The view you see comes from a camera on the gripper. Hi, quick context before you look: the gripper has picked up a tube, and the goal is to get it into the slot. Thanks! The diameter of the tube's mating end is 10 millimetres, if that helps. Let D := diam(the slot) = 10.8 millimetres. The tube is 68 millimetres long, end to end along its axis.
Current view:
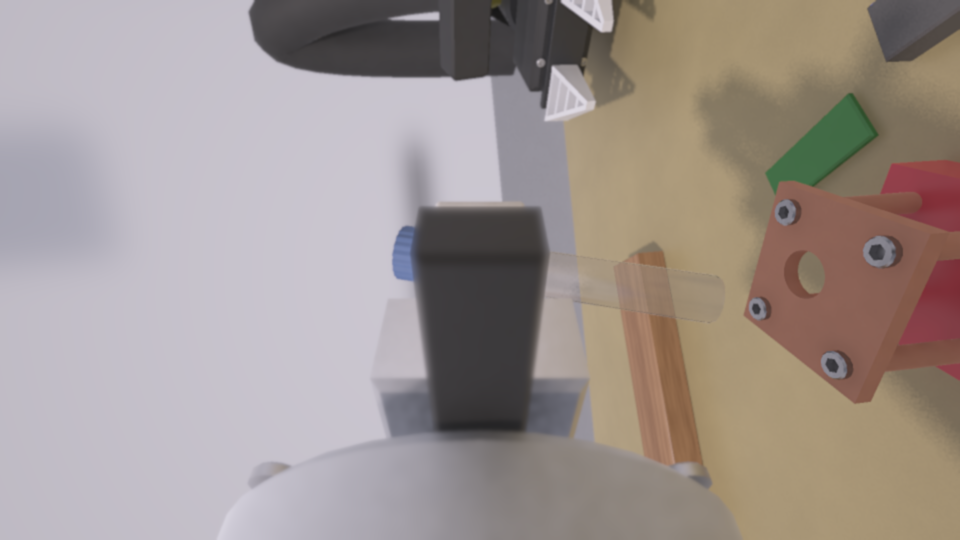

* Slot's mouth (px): [803, 274]
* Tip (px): [716, 299]
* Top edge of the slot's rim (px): [799, 250]
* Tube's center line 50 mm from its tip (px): [478, 263]
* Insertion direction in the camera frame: [0.99, -0.08, 0.10]
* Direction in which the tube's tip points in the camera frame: [0.98, 0.15, -0.16]
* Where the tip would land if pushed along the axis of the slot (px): [823, 289]
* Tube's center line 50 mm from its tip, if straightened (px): [473, 323]
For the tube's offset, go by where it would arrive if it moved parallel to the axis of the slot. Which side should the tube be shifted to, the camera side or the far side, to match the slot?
The far side, 4.5 mm.
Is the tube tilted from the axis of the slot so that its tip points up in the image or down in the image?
Down
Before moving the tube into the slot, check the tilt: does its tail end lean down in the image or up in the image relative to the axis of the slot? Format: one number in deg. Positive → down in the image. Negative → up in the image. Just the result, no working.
-15
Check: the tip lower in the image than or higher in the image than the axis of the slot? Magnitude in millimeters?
Lower, 3.6 mm
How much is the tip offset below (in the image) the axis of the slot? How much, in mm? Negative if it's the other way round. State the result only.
3.6
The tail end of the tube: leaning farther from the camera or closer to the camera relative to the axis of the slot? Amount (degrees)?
Farther, 14°
